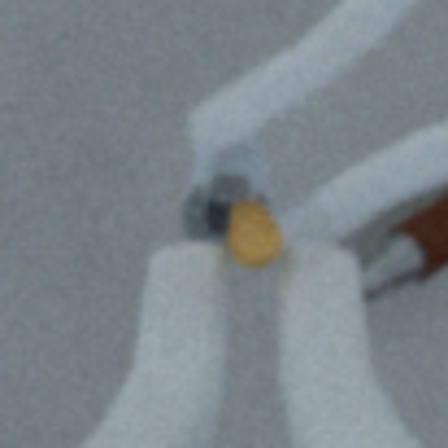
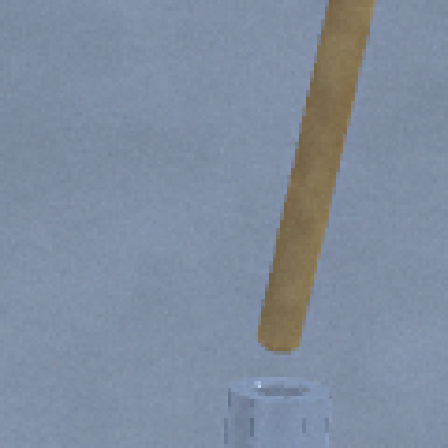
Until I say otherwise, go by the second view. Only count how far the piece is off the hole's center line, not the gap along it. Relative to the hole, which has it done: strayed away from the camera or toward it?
toward
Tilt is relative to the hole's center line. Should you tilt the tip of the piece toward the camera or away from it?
toward
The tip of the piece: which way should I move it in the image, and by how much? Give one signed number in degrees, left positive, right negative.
-9°
